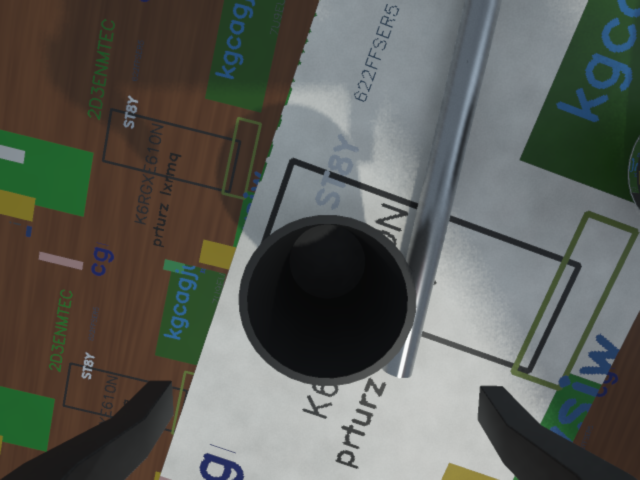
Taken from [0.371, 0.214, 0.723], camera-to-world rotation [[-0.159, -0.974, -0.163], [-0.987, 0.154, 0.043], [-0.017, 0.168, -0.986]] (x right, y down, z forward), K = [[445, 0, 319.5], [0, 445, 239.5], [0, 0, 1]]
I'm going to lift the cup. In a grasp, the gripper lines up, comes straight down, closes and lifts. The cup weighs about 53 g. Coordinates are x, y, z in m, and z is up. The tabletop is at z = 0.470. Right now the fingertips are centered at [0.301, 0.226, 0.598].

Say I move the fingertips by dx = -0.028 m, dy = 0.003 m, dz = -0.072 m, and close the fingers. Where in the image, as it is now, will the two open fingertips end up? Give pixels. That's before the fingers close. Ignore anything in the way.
[230, 375] and [427, 378]

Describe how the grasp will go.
The fingers miss it, and close on air.

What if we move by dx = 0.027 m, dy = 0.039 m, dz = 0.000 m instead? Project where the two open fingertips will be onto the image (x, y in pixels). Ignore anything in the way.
[27, 335] and [337, 339]

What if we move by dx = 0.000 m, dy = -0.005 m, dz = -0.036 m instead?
[218, 348] and [461, 351]
